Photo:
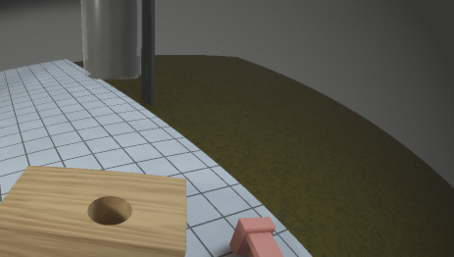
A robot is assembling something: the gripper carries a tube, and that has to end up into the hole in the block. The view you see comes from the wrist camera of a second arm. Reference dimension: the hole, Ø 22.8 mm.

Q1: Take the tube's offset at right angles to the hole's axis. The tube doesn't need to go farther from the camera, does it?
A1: Yes, it does.
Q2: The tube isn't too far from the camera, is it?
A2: No, it isn't.
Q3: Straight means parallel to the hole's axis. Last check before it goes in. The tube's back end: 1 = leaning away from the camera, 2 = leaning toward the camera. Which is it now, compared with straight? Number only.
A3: 1
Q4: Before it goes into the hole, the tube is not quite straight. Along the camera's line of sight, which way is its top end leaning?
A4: Away from the camera
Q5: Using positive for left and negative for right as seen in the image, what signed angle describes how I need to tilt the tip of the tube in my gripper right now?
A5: -2°
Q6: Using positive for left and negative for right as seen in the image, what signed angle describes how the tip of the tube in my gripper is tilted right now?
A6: 2°
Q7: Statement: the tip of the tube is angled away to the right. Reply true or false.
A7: false
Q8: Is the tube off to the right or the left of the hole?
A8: It's off to the right.
